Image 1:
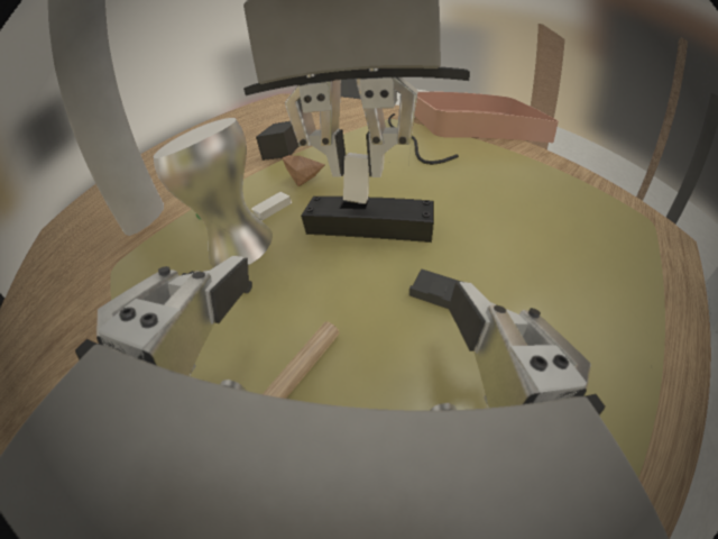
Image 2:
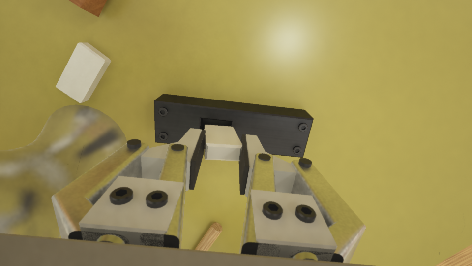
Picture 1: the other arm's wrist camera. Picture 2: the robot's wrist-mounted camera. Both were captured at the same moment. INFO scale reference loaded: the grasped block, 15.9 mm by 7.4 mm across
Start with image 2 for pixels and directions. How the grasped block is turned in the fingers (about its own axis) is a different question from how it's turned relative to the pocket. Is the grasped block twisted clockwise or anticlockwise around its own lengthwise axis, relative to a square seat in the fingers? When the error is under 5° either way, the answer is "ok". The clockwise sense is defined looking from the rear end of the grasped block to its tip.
ok
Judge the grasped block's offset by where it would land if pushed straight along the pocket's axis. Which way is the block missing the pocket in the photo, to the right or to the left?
It's missing it to the right.
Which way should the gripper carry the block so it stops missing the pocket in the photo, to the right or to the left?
It should carry it to the left.
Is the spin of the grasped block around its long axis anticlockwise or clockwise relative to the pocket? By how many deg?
0.5° clockwise
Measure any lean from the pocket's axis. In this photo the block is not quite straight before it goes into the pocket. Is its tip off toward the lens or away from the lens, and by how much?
Away from the lens, 7.5°
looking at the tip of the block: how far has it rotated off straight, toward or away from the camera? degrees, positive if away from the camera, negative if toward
+7.5°
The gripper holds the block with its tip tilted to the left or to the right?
The tip is tilted to the left.
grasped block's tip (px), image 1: (355, 200)
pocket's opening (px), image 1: (353, 204)
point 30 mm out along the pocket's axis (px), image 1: (348, 166)
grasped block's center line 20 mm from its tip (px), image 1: (357, 173)
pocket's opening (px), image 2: (215, 128)
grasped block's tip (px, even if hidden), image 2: (218, 131)
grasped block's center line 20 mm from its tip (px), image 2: (221, 143)
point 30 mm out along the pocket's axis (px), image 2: (210, 152)
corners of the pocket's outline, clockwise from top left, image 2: (200, 118), (231, 122), (230, 137), (199, 134)
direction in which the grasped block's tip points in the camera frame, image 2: [-0.15, -0.29, 0.95]
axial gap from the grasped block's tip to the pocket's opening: 4.0 mm
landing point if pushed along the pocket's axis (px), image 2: (218, 128)
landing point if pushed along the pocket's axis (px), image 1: (356, 204)
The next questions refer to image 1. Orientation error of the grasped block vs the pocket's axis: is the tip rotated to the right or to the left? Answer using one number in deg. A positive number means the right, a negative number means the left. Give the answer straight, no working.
-9.2
